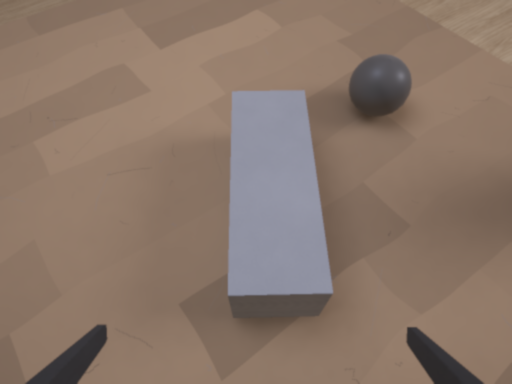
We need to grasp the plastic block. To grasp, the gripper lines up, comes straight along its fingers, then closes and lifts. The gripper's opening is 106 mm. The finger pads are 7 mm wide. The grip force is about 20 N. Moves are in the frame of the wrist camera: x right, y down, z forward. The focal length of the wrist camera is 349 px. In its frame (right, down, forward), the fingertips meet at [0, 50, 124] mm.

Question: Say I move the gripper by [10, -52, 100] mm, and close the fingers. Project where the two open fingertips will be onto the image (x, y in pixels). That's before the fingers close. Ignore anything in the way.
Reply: [188, 188] and [354, 189]

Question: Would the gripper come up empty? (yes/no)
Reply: no
